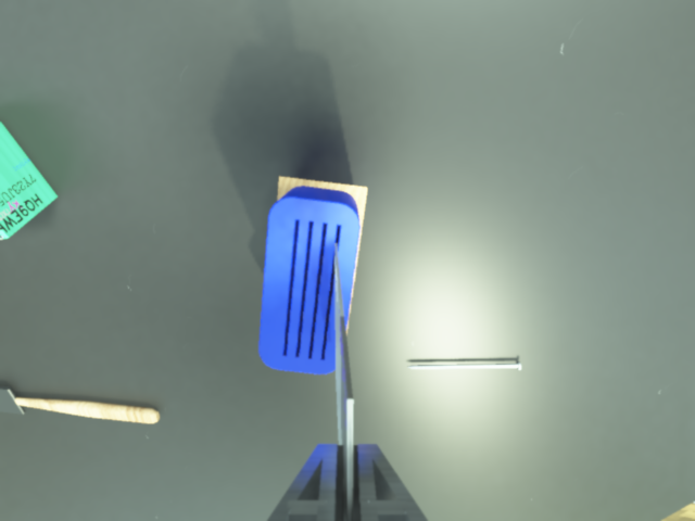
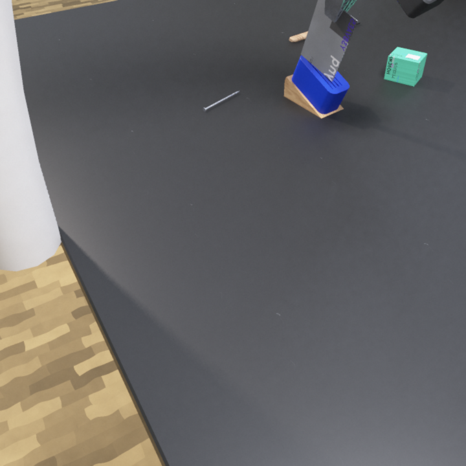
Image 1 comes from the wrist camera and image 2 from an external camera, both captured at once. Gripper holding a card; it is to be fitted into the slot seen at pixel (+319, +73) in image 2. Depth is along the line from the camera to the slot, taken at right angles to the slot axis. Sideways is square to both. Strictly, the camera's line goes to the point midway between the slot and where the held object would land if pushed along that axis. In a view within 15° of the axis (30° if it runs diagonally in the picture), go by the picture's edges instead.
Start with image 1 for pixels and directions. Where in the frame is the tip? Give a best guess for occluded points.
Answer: [336, 313]
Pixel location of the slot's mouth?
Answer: [330, 295]
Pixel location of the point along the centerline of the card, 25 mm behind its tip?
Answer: [338, 348]
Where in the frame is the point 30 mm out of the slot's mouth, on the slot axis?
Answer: [326, 331]
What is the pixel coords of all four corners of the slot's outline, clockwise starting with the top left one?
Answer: [336, 227], [340, 228], [324, 357], [321, 357]
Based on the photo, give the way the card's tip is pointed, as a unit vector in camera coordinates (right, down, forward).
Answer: [-0.05, -0.32, 0.95]
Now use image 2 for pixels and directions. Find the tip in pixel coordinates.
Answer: [316, 67]
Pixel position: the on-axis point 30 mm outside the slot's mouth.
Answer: [328, 53]
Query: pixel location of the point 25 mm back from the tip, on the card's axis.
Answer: [322, 51]
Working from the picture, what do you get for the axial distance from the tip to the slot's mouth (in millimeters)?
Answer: 5.3
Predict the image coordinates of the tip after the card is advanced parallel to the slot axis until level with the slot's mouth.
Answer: [315, 71]
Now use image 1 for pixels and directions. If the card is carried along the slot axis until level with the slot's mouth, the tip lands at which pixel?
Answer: [336, 307]
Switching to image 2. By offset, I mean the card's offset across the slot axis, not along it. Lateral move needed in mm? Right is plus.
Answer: 5.4 mm
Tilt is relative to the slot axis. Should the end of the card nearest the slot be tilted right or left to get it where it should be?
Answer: left
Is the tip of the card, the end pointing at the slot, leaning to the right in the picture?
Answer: Yes
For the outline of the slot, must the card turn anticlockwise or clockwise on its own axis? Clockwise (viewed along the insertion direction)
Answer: clockwise
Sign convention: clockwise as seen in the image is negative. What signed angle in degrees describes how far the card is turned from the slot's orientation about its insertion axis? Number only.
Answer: 7
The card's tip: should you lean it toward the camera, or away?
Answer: toward
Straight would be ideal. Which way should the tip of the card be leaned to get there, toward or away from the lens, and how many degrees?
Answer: Toward the lens, 2°
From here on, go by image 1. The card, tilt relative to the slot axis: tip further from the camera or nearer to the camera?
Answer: nearer
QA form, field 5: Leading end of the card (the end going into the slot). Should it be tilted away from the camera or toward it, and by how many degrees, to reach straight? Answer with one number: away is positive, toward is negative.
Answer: 2°
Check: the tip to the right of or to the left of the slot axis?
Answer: right
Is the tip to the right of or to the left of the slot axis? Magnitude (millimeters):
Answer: 2.7 mm right
